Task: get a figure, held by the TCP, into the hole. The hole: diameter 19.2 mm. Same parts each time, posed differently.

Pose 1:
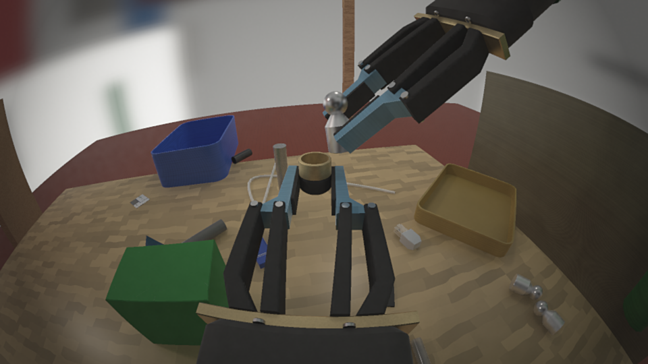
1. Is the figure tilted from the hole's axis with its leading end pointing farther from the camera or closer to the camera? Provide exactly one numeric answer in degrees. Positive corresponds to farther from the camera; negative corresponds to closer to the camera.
-11

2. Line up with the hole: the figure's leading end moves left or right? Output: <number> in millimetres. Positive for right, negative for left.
-18.7

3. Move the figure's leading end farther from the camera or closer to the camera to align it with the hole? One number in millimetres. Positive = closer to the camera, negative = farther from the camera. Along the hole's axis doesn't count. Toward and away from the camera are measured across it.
5.1

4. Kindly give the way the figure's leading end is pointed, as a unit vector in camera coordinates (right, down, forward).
[0.15, 0.94, 0.30]

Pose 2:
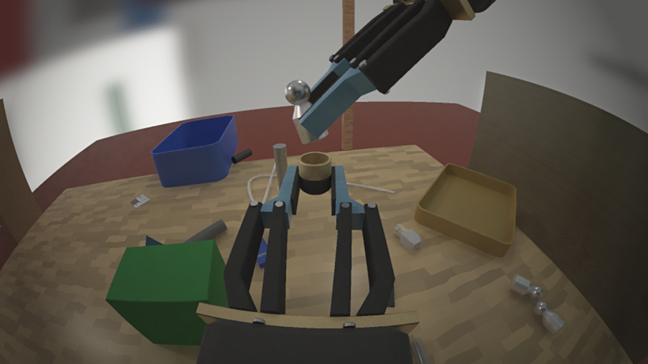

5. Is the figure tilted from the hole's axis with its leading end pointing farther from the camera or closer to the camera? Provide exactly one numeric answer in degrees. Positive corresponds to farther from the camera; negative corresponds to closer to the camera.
-9

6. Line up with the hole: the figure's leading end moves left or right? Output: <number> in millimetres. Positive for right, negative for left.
-0.6

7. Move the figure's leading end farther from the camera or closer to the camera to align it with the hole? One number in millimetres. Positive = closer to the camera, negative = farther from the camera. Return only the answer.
2.0

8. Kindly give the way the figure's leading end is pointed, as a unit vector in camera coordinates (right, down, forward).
[0.34, 0.88, 0.35]

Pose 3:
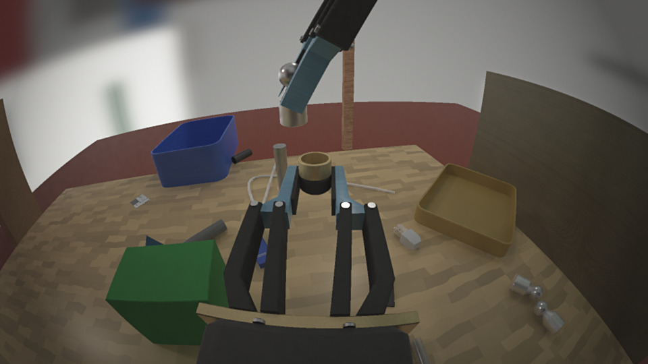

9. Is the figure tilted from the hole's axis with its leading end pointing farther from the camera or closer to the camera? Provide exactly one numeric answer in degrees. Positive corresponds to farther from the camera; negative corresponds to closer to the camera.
4

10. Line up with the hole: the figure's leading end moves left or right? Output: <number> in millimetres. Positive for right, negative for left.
13.4

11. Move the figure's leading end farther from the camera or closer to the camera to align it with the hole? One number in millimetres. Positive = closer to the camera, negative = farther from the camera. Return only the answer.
10.7

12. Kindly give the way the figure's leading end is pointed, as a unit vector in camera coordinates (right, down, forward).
[0.00, 0.83, 0.55]

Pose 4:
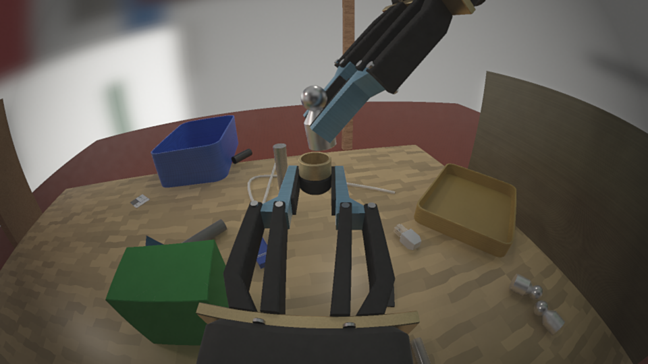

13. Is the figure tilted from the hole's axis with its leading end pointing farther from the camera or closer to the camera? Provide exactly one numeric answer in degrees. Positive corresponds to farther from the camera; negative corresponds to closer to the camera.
-2

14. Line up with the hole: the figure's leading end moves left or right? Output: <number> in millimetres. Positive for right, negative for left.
-5.5

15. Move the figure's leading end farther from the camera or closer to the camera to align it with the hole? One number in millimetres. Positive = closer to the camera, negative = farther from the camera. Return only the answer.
1.5

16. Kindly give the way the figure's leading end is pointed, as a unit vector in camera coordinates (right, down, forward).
[0.16, 0.88, 0.46]

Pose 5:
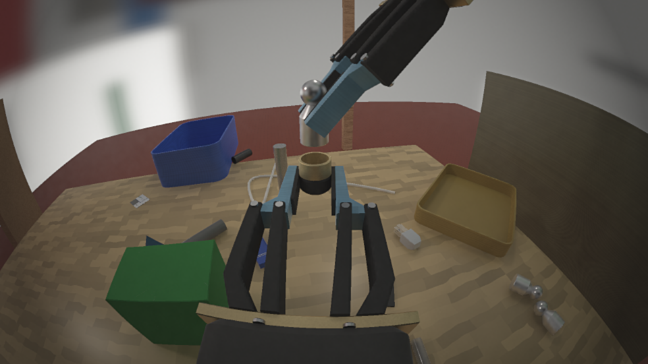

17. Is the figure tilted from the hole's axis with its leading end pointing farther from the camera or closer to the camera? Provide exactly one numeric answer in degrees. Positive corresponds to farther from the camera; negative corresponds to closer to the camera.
0

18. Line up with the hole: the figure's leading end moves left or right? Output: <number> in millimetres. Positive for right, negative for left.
0.0

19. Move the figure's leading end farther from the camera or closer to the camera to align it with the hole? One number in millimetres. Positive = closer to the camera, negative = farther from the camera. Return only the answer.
0.0

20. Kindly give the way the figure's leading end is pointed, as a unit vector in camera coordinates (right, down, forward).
[0.00, 0.87, 0.49]

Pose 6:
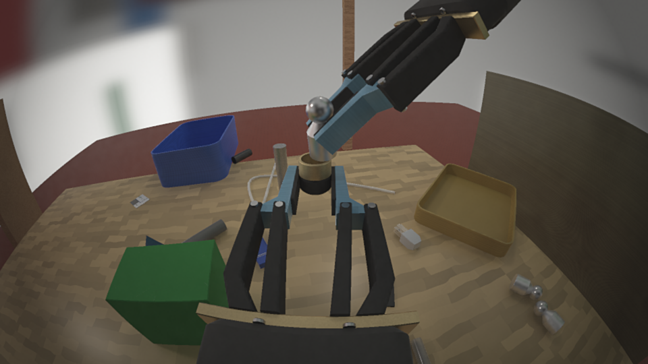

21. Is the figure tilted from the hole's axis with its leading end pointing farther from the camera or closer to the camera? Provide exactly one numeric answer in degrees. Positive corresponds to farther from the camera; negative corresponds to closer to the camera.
12

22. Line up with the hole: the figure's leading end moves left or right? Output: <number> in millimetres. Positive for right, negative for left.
-5.8

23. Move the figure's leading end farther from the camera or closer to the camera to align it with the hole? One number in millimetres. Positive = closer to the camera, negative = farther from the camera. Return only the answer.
0.8

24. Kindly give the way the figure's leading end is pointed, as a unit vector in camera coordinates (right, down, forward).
[0.06, 0.75, 0.66]

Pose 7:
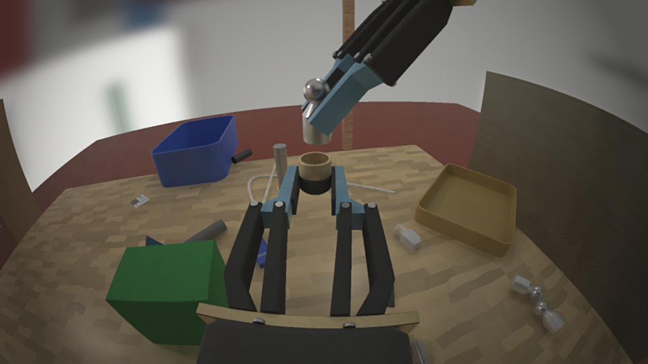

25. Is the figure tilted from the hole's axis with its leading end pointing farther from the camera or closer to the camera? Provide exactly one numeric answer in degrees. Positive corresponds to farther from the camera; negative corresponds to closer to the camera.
2

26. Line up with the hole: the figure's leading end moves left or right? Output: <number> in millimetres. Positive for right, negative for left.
-2.0

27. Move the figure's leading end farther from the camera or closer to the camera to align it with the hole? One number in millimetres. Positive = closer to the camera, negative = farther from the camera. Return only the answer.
1.9

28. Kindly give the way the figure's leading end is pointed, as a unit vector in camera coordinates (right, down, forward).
[0.00, 0.85, 0.52]

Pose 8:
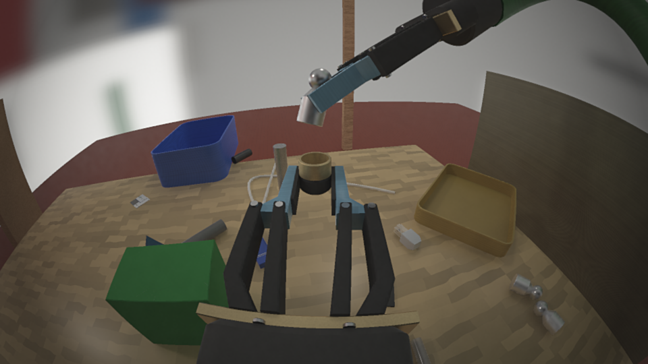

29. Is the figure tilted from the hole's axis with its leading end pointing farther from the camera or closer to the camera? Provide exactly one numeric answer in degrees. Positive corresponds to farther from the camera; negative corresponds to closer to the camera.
-16

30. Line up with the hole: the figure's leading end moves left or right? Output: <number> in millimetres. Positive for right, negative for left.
3.2

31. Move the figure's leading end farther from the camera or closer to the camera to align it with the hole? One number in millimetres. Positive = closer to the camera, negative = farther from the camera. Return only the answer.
14.5

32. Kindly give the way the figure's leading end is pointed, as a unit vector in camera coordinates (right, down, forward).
[-0.23, 0.95, 0.20]
